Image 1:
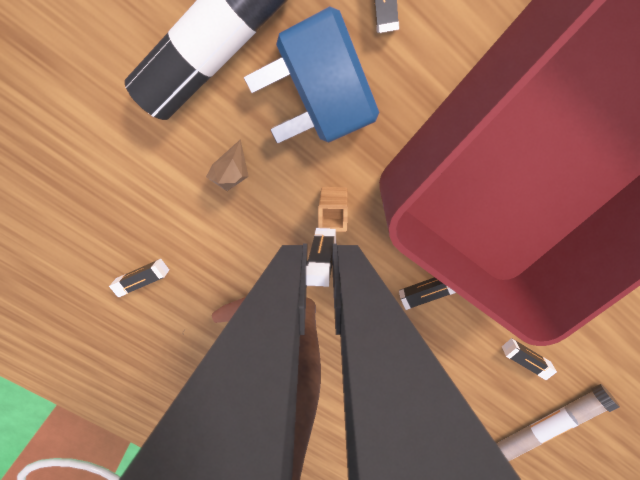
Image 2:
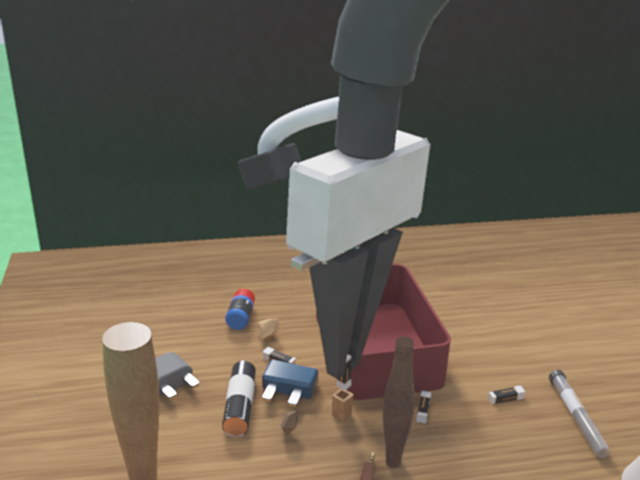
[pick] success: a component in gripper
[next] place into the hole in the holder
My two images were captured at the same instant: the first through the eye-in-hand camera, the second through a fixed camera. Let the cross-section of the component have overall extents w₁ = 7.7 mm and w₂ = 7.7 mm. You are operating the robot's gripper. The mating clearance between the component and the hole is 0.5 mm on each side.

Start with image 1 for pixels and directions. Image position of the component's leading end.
(325, 237)
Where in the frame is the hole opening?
(333, 218)
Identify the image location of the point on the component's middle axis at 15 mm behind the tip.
(322, 255)
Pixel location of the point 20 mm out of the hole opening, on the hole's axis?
(331, 240)
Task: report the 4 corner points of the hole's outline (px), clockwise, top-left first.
(322, 208), (343, 209), (343, 227), (322, 227)
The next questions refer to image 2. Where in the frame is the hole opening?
(342, 394)
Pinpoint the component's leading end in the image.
(344, 385)
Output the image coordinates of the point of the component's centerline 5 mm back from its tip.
(343, 381)
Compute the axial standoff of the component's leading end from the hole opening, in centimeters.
1.22
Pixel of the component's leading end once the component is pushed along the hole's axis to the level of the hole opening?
(343, 397)
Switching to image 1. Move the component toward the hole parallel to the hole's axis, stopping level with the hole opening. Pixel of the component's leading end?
(327, 224)
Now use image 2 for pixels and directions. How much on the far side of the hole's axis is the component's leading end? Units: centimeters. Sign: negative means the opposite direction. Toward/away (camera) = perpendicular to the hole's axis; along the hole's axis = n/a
-0.37
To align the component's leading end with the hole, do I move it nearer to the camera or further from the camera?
further
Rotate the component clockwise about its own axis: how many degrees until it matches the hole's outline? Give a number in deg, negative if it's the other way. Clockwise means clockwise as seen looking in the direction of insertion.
0
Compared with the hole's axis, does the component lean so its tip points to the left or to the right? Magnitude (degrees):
2° right
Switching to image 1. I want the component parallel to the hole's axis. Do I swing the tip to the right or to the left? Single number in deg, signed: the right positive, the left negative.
-3
